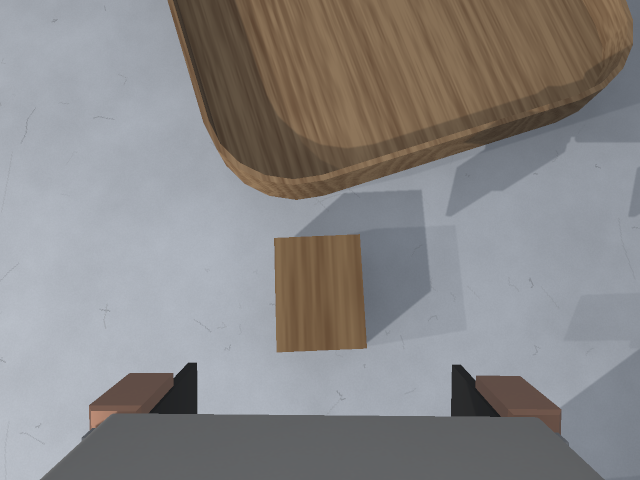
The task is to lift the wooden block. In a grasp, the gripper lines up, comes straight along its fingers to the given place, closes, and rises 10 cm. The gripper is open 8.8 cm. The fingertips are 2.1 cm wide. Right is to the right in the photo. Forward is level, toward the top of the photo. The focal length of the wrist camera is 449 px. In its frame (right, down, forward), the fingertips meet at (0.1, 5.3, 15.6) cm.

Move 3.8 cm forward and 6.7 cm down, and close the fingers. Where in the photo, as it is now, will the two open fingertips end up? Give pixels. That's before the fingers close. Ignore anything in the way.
(237, 297) and (410, 298)

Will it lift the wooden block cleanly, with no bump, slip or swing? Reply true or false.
true

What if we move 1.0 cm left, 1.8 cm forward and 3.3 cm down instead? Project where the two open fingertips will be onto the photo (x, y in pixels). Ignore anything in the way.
(197, 337) and (402, 338)

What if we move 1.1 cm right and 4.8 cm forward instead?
(233, 254) and (471, 255)

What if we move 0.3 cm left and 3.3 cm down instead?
(213, 381) and (423, 383)

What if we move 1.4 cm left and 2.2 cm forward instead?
(162, 326) and (407, 328)

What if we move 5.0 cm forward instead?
(205, 249) and (442, 251)

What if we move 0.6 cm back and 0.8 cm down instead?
(203, 406) and (445, 408)
